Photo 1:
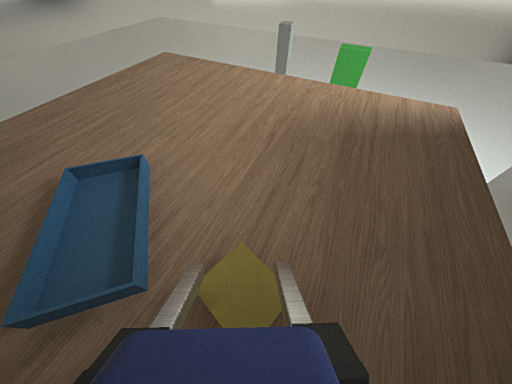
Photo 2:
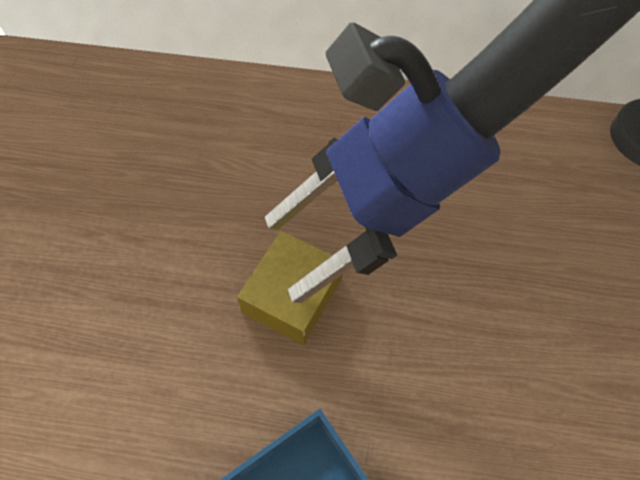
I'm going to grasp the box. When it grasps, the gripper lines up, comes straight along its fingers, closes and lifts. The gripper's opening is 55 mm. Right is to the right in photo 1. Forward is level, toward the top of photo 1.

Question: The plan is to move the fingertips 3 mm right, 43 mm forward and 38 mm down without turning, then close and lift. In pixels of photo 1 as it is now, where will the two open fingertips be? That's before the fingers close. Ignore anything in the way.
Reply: (221, 239) and (271, 238)

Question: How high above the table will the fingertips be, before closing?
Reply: 43 mm

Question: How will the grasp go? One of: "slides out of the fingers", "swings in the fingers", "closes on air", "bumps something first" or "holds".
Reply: closes on air

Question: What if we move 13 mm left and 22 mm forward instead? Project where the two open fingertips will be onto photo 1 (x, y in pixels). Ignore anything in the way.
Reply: (193, 243) and (257, 242)

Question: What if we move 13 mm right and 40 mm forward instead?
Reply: (225, 225) and (285, 224)
